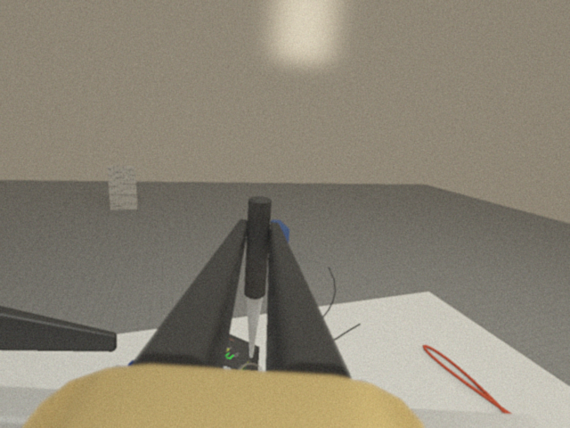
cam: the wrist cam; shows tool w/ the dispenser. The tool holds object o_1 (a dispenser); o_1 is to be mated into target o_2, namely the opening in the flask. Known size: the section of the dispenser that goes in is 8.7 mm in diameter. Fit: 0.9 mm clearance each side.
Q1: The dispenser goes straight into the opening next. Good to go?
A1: Yes. It's lined up and straight, so guide it straight in.
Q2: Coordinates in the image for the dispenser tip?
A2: (251, 356)
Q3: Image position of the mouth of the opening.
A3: (250, 371)
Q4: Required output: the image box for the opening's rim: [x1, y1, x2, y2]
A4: [241, 364, 259, 378]
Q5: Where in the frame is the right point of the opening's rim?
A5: (259, 371)
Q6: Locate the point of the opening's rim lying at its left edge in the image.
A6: (241, 371)
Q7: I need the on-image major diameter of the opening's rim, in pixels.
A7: 19 px
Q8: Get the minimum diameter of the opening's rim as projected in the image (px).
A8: 14 px
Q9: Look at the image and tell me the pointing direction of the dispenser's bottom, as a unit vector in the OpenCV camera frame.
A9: [-0.08, 0.96, 0.27]
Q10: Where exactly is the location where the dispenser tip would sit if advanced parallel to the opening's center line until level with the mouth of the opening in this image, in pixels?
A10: (250, 371)
